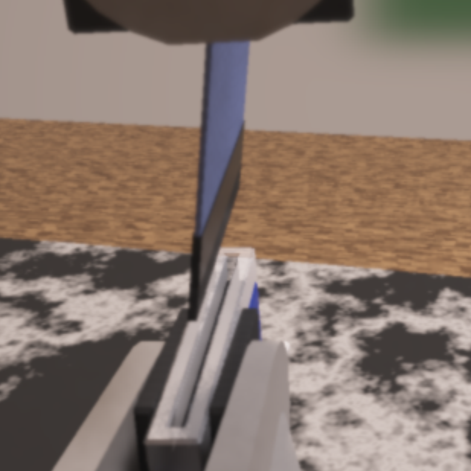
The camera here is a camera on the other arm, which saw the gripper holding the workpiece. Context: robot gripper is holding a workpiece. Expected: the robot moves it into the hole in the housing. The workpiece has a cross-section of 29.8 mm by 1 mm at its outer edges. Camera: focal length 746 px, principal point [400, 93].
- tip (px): [217, 243]
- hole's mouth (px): [208, 327]
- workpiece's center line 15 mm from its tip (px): [225, 129]
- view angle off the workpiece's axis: 58 degrees
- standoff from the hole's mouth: 11.6 mm
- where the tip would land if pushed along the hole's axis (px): [225, 320]

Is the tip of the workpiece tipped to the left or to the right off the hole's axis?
left

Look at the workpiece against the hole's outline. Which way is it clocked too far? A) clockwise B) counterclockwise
B

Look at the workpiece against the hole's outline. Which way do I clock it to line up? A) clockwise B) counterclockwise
A

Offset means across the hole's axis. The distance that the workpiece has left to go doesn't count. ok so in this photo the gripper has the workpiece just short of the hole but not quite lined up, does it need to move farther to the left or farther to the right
farther to the left

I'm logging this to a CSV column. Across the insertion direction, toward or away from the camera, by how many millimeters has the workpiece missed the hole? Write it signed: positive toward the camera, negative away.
-0.7

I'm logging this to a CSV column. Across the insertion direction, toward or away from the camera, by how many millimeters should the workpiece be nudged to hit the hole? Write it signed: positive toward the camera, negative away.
0.7
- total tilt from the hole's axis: 9 degrees
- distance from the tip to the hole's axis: 2.3 mm
